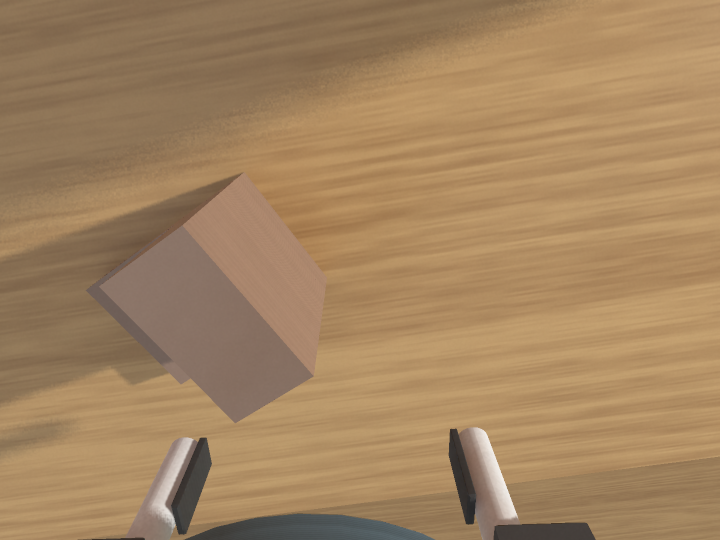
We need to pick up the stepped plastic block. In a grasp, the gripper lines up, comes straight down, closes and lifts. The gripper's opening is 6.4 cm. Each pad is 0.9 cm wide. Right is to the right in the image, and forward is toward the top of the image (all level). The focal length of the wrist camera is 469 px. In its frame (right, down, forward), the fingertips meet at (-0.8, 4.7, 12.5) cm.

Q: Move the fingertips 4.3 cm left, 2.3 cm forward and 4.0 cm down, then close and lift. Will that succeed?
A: No.

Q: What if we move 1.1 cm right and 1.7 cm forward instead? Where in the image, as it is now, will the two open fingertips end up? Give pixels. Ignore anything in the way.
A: (245, 396) and (497, 387)

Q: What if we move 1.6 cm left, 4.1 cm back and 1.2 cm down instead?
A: (185, 521) and (383, 514)

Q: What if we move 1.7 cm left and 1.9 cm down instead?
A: (171, 405) and (382, 397)

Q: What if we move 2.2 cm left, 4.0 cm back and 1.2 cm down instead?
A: (167, 519) and (365, 512)
